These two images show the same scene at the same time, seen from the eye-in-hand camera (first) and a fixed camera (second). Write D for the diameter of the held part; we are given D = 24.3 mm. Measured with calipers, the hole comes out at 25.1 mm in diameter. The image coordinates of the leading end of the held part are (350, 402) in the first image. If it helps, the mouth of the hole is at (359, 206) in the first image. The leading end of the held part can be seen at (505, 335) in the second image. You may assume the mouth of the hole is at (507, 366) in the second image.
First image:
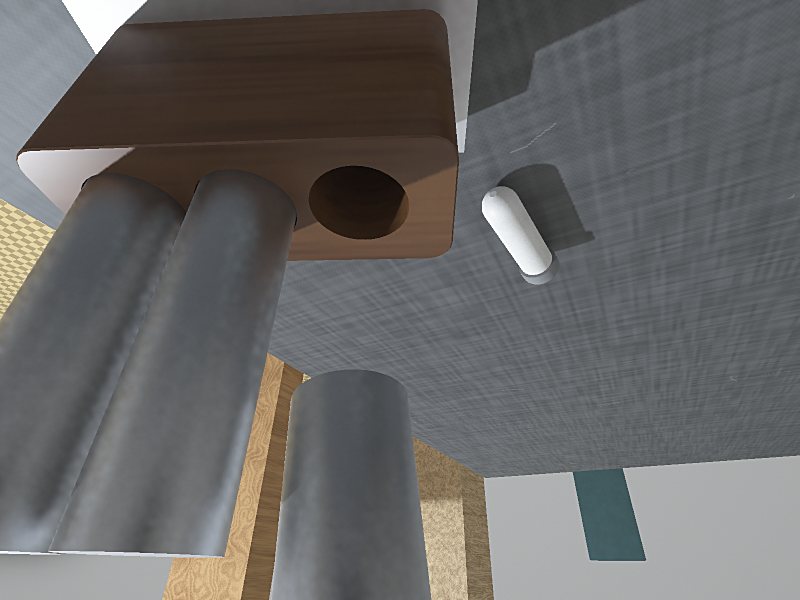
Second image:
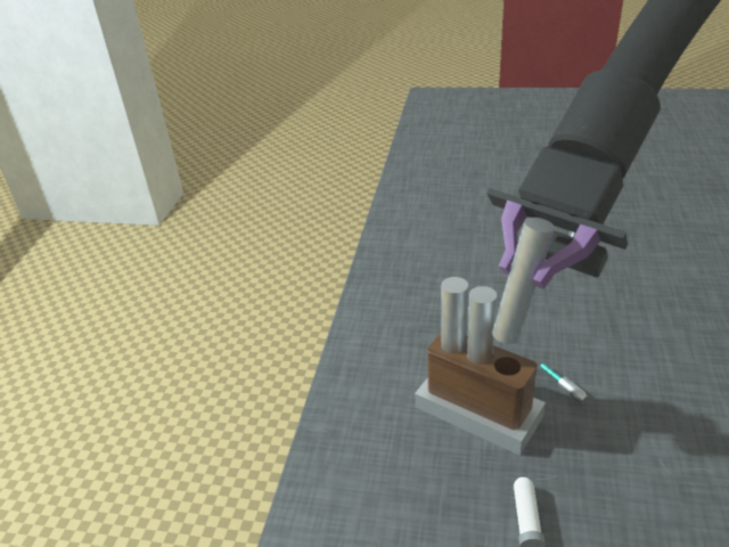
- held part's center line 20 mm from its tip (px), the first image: (351, 502)
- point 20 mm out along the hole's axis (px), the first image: (352, 270)
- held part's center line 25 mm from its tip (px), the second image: (512, 313)
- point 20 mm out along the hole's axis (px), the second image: (508, 350)
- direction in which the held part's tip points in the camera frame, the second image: [-0.13, 0.84, 0.53]
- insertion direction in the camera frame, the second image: [0.07, 0.80, 0.60]
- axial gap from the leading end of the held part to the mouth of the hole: 47.0 mm
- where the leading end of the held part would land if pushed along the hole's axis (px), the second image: (502, 372)
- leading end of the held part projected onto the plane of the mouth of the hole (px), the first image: (364, 234)
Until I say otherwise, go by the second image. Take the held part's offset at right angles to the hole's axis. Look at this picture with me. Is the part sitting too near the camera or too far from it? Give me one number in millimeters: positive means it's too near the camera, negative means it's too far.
+9.6 mm
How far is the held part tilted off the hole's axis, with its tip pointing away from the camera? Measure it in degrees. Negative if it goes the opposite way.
-7
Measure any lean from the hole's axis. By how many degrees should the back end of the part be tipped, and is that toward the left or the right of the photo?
10°, toward the left.
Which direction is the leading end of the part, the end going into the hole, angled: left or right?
left
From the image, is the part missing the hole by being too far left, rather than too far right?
Yes
